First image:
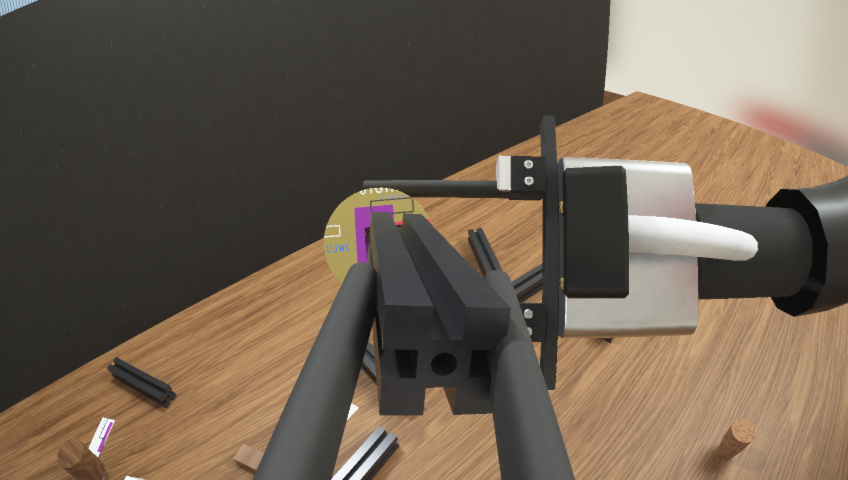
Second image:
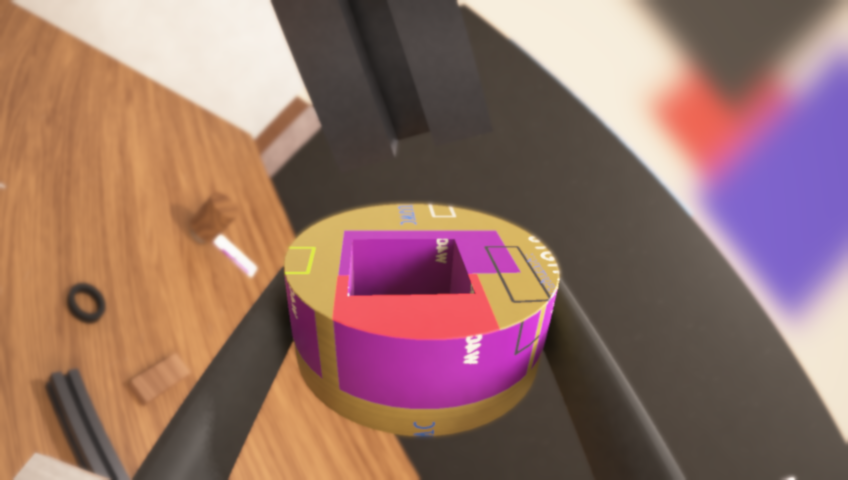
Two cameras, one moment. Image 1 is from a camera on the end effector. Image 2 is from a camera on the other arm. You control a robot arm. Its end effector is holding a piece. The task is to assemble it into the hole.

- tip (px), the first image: (394, 237)
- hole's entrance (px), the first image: (387, 247)
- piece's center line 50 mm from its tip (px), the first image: (407, 271)
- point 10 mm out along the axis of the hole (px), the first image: (385, 244)
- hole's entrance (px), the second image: (407, 263)
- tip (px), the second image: (417, 124)
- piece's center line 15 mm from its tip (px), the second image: (384, 26)
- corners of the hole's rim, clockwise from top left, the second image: (352, 239), (454, 238), (475, 293), (347, 295)
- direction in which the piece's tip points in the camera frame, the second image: [0.29, 0.79, 0.55]
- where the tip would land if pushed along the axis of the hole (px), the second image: (410, 278)
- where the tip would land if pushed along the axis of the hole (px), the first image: (398, 246)

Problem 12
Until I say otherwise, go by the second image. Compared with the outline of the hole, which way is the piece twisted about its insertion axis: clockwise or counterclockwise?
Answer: It's twisted clockwise.

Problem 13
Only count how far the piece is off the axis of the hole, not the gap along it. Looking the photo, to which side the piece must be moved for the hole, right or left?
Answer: Left

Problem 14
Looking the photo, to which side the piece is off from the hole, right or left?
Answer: Right

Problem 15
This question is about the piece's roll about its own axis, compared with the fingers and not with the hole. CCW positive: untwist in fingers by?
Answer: +2°

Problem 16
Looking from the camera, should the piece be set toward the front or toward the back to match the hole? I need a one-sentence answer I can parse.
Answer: It should be set toward the back.

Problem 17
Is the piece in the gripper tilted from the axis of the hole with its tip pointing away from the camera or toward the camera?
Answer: away

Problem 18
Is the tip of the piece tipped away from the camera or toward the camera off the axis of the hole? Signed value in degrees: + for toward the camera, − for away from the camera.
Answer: -9

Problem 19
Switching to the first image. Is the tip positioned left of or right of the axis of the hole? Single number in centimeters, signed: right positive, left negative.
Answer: 0.50

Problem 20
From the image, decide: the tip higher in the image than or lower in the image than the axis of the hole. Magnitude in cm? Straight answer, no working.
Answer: higher, 0.06 cm

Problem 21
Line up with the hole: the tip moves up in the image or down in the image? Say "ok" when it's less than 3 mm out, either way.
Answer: ok
